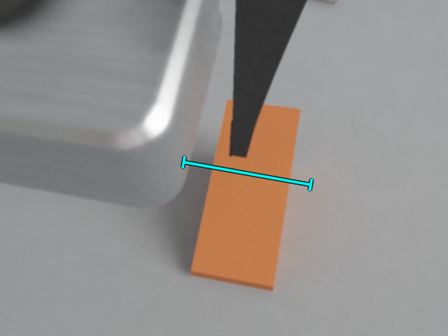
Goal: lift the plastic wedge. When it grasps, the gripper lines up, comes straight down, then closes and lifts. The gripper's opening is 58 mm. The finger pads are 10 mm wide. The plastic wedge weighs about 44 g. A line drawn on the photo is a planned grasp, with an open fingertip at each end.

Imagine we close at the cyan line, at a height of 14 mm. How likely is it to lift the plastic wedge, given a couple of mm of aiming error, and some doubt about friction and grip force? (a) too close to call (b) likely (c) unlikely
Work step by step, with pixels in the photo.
Open fingertips: [183, 162] and [310, 184]
Way in: clear.
The fingers overlap it by 15 mm from their tips.
Width at the pads: 32 mm
Once gripped, the pads press on it head-on.
Weight: about 44 g
Center of mass: [251, 181], 3 mm horizontally from the middle of where it's gripped
The pads can hold that.
Answer: b
